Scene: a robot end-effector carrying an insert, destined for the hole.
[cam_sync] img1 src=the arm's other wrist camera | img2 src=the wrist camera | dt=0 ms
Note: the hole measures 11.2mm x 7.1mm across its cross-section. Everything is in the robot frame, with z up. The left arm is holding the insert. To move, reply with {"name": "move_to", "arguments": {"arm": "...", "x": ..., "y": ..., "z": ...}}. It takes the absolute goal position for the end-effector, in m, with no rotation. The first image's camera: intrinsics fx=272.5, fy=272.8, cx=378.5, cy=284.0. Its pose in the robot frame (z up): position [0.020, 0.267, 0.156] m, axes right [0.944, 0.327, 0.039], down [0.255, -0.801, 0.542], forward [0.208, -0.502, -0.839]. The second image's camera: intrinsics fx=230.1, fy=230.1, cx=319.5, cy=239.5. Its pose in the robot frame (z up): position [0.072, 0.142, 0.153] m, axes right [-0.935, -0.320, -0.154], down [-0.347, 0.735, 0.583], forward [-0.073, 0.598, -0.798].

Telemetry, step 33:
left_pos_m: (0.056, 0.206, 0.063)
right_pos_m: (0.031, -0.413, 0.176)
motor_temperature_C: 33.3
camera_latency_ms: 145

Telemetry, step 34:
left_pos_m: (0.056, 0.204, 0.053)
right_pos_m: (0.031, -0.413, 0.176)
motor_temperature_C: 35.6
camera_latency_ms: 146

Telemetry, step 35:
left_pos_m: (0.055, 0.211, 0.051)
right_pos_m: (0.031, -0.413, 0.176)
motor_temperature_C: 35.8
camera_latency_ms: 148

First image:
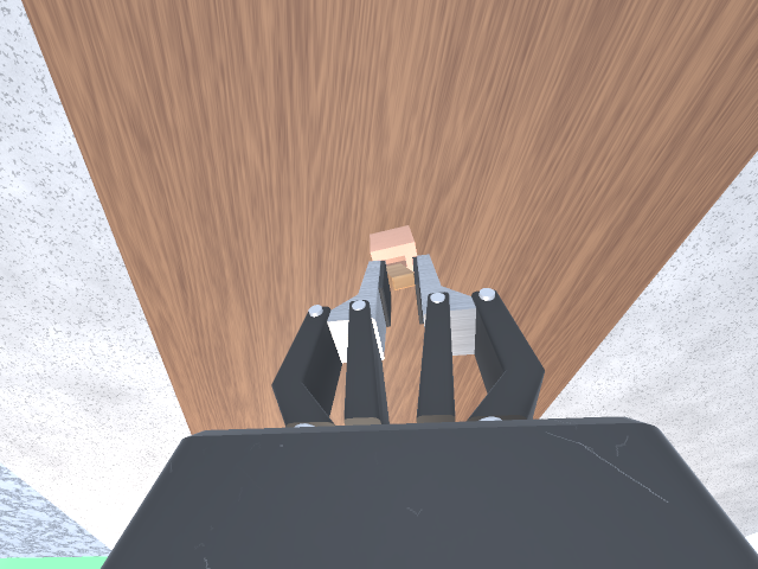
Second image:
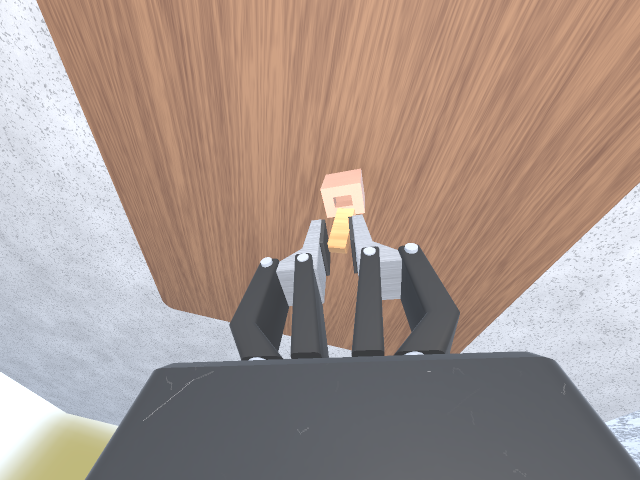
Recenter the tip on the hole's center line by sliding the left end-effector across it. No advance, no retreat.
{"name": "move_to", "arguments": {"arm": "left", "x": 0.058, "y": 0.211, "z": 0.051}}
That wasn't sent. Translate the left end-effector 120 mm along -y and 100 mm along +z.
{"name": "move_to", "arguments": {"arm": "left", "x": 0.055, "y": 0.091, "z": 0.151}}
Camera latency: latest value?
148 ms
